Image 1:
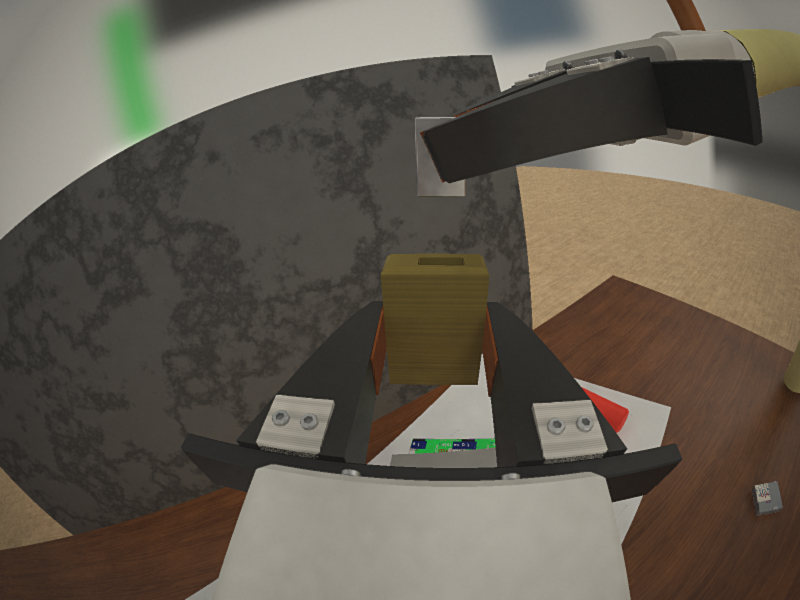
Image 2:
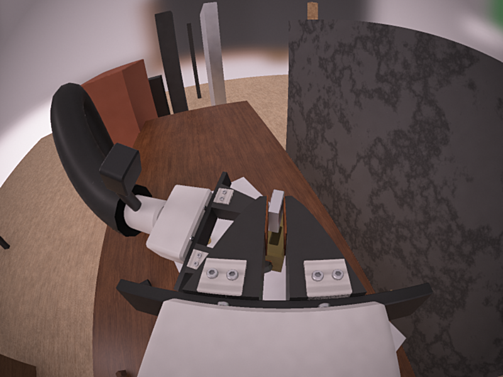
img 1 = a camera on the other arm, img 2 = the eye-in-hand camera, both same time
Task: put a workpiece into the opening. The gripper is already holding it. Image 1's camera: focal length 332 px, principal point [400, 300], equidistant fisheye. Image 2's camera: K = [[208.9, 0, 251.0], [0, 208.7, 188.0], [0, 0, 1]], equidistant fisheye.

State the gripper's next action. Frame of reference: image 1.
It's lined up and straight, so guide it straight in.
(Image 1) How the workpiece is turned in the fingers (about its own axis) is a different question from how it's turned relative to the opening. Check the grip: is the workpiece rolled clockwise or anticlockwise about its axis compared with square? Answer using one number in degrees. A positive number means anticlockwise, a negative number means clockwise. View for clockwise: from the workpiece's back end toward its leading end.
-12
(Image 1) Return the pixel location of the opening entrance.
[441, 261]
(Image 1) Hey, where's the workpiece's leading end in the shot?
[441, 195]
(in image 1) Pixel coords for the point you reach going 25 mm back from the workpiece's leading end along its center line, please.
[439, 121]
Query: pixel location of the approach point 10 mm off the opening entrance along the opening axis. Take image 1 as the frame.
[441, 234]
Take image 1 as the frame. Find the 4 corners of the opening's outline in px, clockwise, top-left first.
[418, 257], [463, 257], [465, 265], [417, 265]
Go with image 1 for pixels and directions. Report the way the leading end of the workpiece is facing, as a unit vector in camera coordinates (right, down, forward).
[0.04, 0.88, 0.47]
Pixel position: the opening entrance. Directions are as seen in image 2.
[275, 235]
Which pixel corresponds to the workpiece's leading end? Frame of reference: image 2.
[275, 221]
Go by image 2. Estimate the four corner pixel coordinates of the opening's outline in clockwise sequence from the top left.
[273, 224], [282, 226], [278, 245], [268, 243]
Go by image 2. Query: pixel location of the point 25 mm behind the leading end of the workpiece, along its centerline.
[276, 202]
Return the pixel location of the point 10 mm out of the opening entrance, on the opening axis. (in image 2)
[275, 230]
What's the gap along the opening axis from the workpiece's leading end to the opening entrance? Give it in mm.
24.2 mm
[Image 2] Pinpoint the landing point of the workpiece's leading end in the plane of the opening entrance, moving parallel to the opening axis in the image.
[275, 235]
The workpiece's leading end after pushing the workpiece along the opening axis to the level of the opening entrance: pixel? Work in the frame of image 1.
[441, 261]
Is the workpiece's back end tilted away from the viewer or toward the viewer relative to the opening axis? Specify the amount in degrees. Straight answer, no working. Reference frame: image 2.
0 deg
